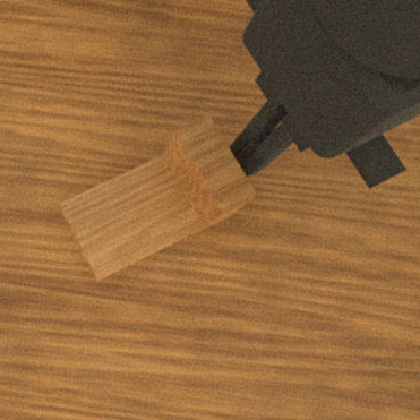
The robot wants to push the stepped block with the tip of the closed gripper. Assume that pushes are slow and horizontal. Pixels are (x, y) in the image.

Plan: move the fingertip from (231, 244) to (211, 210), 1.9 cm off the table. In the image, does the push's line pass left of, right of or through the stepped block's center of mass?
Right of it

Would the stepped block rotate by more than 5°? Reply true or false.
true
